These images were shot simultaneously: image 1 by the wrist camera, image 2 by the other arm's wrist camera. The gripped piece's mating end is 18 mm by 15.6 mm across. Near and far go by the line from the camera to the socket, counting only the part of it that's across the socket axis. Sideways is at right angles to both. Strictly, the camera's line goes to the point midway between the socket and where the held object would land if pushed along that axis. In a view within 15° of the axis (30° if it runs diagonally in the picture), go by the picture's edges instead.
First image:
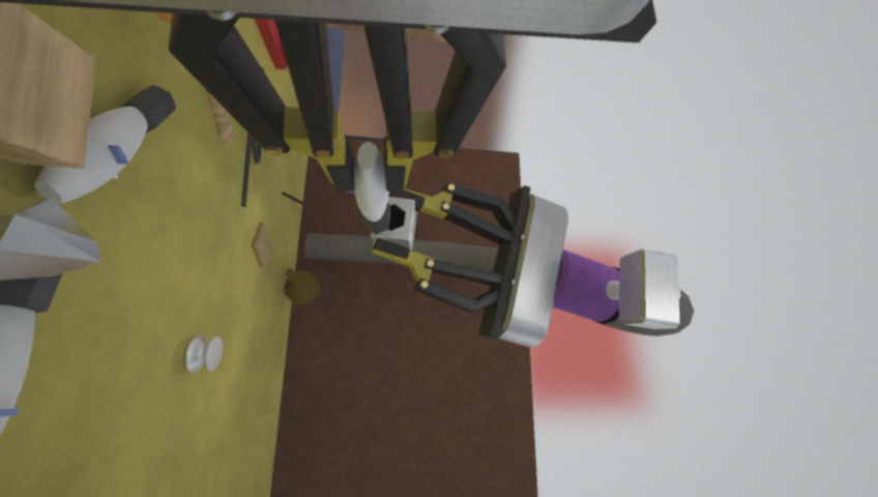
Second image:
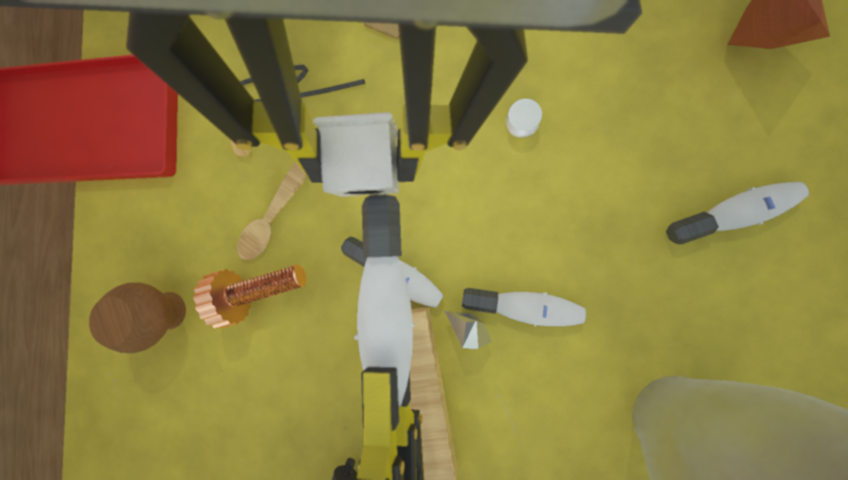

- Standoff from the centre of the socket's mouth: 2 mm
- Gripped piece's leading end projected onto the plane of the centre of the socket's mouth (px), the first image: [377, 223]
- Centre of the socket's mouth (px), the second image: [364, 192]
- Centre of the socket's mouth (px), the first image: [392, 217]
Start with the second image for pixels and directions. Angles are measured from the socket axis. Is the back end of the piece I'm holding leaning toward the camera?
Yes.
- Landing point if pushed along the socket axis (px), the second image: [380, 193]
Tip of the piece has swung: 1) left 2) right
2
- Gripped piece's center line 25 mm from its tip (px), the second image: [382, 250]
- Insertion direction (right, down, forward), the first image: [-0.05, 0.20, 0.98]
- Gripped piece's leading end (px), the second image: [380, 196]
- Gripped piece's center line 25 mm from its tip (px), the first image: [375, 211]
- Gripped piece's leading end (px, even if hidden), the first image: [377, 222]
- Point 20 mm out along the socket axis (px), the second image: [367, 237]
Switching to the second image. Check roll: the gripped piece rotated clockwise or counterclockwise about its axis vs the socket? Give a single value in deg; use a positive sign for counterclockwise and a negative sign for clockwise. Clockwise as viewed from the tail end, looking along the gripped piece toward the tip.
1
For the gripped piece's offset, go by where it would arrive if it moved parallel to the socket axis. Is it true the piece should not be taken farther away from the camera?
Yes
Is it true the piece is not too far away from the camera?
No
